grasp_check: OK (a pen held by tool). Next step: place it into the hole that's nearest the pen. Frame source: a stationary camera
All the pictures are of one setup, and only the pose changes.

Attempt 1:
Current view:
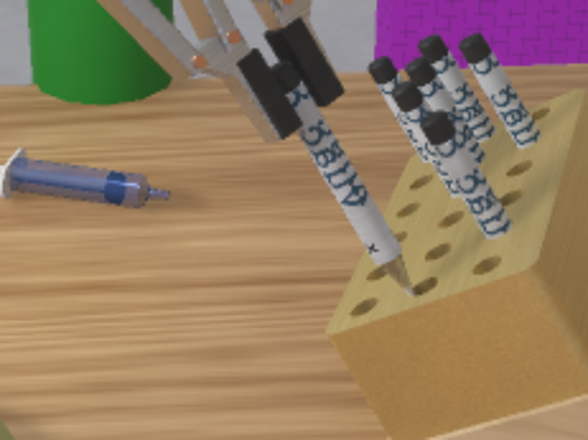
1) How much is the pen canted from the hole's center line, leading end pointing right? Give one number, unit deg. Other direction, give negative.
0
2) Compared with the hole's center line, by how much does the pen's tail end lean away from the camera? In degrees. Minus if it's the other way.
0
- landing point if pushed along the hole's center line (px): (413, 296)
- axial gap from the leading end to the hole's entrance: 0.1 mm

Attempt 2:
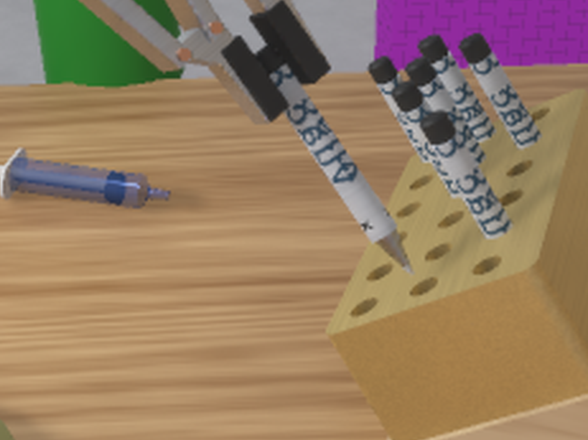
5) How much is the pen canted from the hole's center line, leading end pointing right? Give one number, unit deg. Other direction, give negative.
4
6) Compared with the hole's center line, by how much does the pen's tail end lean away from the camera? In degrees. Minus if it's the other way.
11
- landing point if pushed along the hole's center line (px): (421, 289)
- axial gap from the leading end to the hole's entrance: 5.9 mm

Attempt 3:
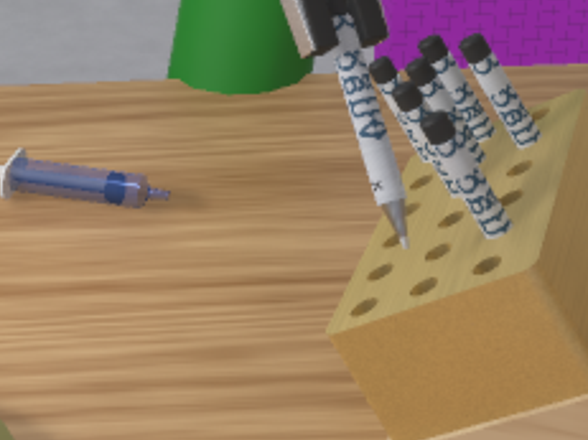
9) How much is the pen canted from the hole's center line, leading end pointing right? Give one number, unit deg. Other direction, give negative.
-14
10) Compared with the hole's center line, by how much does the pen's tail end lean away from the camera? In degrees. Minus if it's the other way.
23
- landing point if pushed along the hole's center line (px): (429, 287)
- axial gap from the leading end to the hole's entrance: 15.3 mm

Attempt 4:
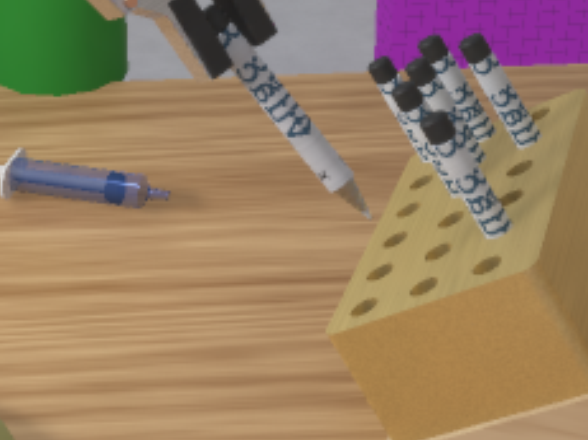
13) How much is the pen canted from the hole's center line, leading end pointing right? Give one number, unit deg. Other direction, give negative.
8
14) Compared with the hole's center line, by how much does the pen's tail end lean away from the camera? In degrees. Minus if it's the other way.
2
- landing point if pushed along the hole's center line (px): (412, 287)
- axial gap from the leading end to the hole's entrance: 27.9 mm
